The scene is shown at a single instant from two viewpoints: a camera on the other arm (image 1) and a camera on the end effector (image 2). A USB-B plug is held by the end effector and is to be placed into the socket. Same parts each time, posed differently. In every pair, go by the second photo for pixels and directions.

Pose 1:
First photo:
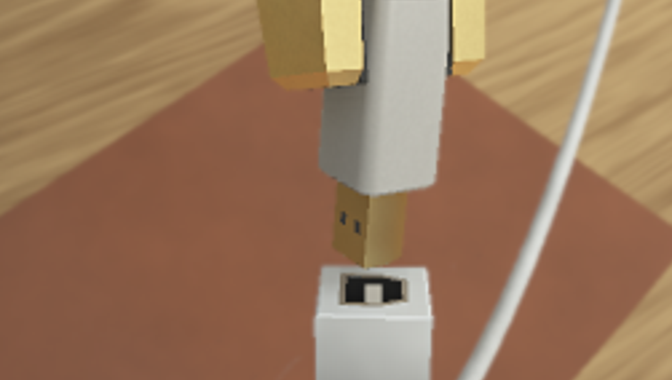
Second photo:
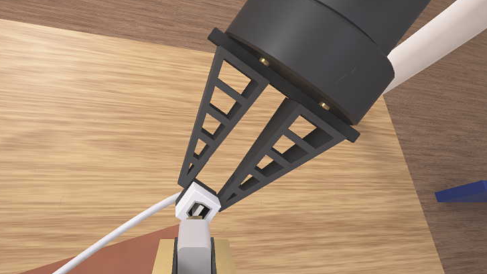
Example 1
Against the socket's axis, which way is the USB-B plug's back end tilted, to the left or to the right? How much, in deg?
2 degrees left
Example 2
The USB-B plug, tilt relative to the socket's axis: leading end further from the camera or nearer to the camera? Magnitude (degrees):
2 degrees further
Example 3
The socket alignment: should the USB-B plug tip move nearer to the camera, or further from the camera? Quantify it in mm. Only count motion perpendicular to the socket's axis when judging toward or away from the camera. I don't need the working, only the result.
4 mm nearer
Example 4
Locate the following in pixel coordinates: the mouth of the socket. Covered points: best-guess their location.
(198, 212)
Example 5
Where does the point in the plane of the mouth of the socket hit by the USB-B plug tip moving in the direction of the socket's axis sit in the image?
(193, 221)

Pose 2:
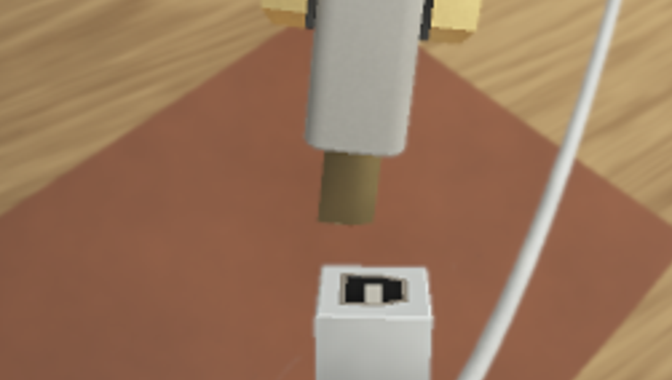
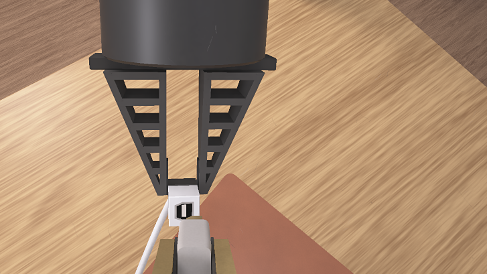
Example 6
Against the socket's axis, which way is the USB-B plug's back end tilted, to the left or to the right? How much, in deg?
4 degrees left
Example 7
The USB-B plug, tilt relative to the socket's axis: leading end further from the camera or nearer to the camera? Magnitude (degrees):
9 degrees further
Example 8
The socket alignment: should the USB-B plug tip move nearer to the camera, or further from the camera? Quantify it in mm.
1 mm nearer
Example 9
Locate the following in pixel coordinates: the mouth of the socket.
(184, 211)
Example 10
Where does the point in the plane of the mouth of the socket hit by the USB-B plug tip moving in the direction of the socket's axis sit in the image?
(192, 211)

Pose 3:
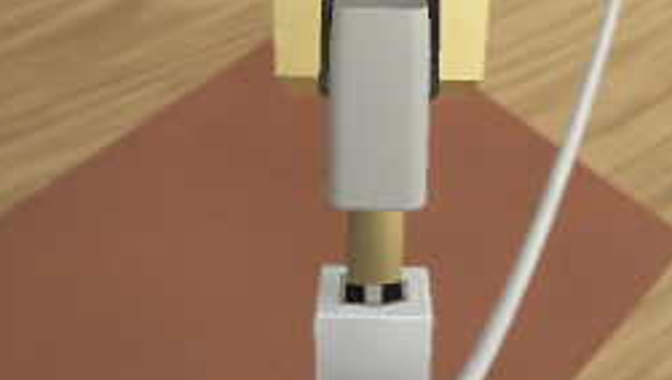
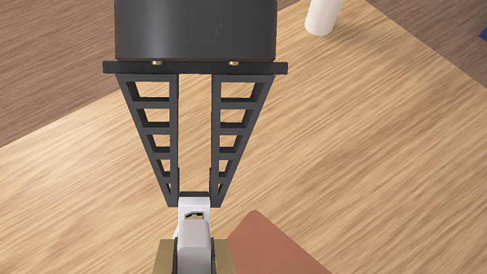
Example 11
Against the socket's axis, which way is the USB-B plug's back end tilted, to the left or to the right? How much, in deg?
0 degrees
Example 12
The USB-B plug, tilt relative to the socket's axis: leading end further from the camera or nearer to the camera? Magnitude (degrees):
0 degrees
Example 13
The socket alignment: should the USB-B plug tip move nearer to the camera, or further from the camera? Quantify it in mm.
0 mm
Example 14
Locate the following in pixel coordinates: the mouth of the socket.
(194, 221)
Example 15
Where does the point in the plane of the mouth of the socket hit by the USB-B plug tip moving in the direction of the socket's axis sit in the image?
(194, 221)

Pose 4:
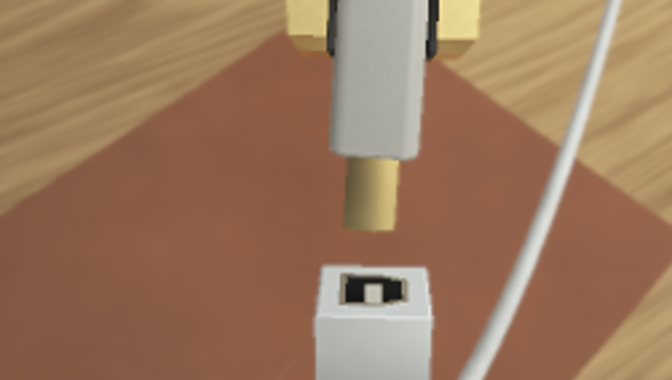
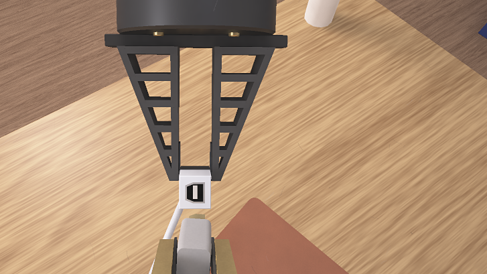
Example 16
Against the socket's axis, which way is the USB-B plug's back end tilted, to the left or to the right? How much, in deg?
2 degrees left
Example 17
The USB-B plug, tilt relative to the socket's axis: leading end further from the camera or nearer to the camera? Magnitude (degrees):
2 degrees nearer
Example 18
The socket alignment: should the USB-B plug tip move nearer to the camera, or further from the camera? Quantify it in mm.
12 mm nearer
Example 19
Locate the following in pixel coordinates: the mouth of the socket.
(195, 192)
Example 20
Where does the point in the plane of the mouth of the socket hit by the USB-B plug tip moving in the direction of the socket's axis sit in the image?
(196, 217)
